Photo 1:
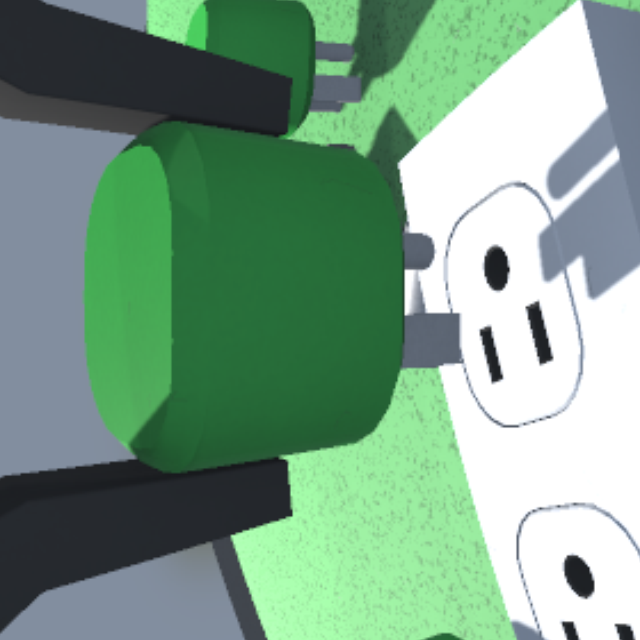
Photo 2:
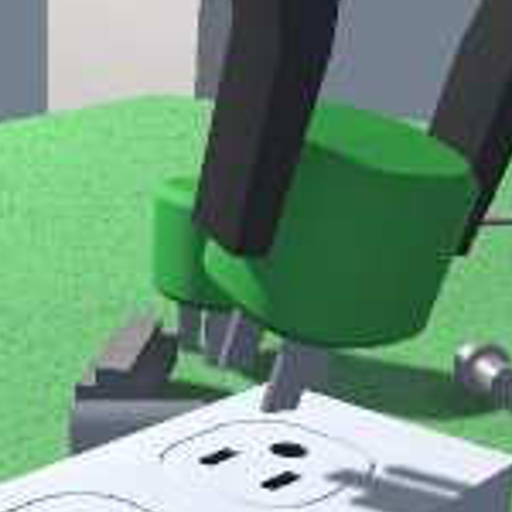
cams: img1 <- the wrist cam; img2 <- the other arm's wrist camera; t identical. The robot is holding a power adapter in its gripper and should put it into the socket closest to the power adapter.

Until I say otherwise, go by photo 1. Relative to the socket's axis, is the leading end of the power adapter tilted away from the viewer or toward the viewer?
away
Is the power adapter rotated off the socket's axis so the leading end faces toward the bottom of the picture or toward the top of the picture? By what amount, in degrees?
down, 4°
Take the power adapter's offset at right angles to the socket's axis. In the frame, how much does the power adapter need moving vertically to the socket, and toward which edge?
3 mm, toward the bottom edge
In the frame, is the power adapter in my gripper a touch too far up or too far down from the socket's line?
up
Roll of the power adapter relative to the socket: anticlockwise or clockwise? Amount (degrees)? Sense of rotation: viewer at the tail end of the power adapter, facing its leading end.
clockwise, 17°
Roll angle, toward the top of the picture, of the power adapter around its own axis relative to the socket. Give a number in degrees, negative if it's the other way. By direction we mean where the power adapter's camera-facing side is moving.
-17
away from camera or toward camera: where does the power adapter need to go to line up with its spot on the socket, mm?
toward camera, 1 mm
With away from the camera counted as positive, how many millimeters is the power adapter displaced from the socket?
1 mm
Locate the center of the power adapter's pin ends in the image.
x=425, y=297
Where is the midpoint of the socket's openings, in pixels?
x=505, y=308
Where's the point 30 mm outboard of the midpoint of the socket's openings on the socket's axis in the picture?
x=302, y=333
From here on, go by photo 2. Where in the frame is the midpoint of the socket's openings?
x=268, y=459
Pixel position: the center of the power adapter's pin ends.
x=281, y=387
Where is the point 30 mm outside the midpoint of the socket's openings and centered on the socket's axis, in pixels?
x=283, y=281
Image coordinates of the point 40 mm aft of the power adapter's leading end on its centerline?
x=361, y=151
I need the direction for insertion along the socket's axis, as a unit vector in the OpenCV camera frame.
[-0.04, 0.91, 0.41]
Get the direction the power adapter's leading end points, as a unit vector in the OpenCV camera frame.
[-0.23, 0.81, 0.54]
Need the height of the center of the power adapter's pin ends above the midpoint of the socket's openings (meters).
0.012 m
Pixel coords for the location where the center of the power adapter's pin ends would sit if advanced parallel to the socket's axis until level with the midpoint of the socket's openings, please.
x=275, y=453
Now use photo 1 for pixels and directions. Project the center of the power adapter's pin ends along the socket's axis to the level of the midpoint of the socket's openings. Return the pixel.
x=497, y=289
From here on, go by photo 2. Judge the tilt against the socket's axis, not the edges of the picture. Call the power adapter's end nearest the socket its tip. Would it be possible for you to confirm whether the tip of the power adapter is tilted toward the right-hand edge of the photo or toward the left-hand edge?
It is tilted toward the left-hand edge.
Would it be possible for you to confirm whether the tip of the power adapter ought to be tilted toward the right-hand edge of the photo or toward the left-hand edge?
It ought to be tilted toward the right-hand edge.
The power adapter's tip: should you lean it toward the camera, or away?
toward
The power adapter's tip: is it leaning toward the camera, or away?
away
